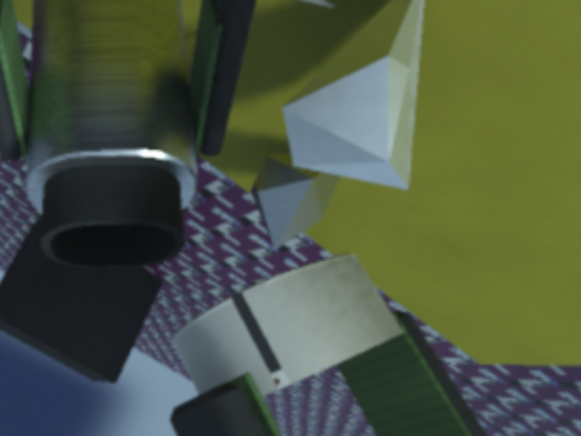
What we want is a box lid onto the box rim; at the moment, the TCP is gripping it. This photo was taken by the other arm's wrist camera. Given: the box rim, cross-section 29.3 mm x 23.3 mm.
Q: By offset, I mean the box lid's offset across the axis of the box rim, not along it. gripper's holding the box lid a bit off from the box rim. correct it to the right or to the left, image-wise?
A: to the left

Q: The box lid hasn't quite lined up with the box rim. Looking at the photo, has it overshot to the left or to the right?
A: It has overshot to the right.

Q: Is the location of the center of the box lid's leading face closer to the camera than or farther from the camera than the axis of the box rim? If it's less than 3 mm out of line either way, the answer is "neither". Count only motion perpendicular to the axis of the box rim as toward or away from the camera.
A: closer

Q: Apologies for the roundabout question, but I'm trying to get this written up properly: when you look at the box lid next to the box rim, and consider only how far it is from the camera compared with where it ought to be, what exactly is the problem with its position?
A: It's too close to the camera

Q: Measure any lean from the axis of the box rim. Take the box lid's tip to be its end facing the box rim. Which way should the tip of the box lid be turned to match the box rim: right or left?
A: Right

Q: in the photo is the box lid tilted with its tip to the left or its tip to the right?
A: left

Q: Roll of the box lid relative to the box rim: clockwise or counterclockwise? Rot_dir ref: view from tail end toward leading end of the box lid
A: clockwise

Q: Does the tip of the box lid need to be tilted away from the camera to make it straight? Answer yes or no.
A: yes

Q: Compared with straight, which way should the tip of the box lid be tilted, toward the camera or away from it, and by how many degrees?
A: Away from the camera, 5°
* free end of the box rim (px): (113, 246)
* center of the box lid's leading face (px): (261, 298)
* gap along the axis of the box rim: 0.0154 m
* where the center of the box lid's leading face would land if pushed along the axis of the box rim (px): (251, 220)
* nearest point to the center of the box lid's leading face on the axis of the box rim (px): (114, 318)
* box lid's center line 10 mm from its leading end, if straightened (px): (269, 354)
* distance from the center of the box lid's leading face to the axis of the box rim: 0.0279 m
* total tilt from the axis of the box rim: 22°
